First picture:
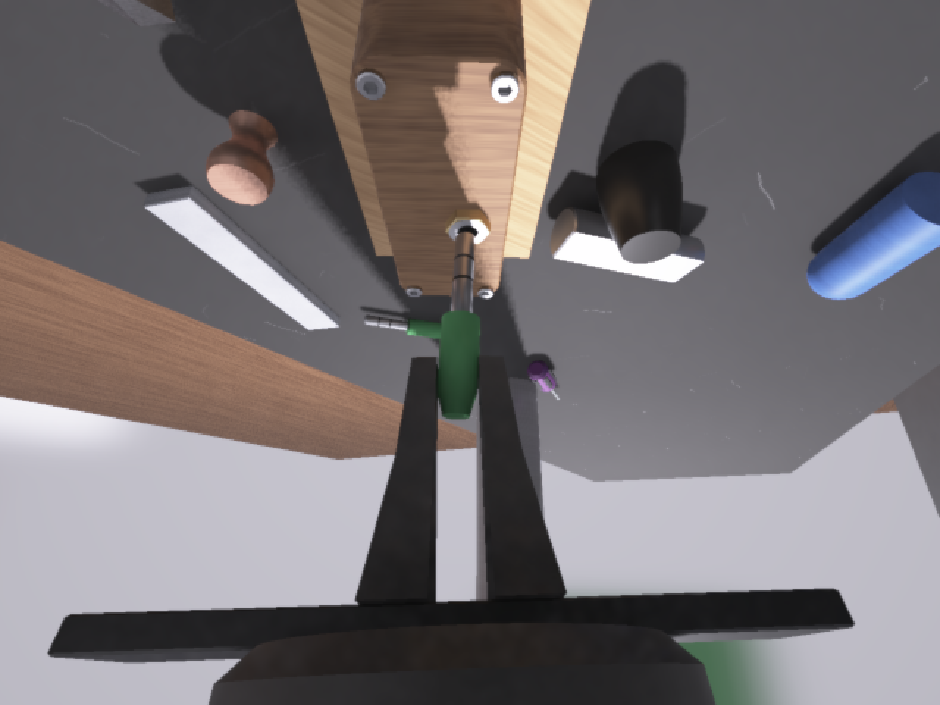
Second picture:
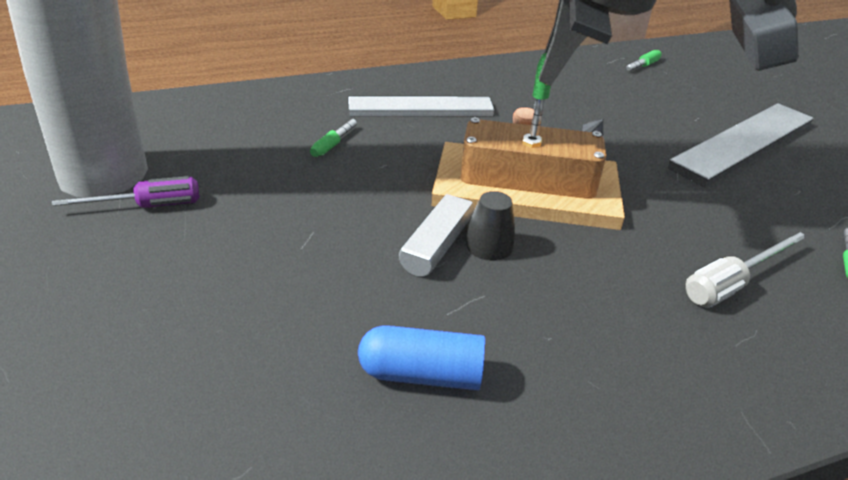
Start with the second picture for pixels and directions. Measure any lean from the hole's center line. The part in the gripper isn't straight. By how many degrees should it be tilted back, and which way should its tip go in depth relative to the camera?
2°, tip away from the camera

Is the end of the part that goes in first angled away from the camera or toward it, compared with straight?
toward

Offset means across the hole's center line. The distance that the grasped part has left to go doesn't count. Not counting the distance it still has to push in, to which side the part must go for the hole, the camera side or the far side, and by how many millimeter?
To the camera side, 1 mm.

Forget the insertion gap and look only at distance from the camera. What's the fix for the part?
Move it toward the camera.

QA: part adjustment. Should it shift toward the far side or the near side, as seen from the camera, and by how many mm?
Near side, 1 mm
